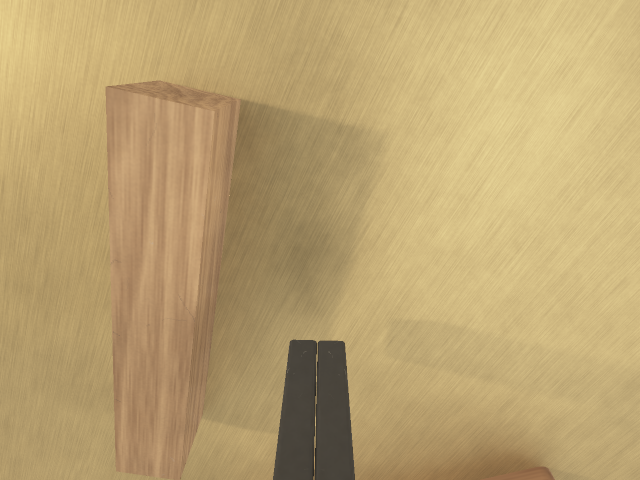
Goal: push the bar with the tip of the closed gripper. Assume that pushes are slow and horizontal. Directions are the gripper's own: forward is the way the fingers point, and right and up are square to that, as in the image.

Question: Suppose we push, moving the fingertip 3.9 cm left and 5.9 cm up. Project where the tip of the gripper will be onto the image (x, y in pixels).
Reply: (155, 163)

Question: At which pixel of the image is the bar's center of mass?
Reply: (171, 307)

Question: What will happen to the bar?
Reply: It slides, and turns counterclockwise by about 15° (seen from above).
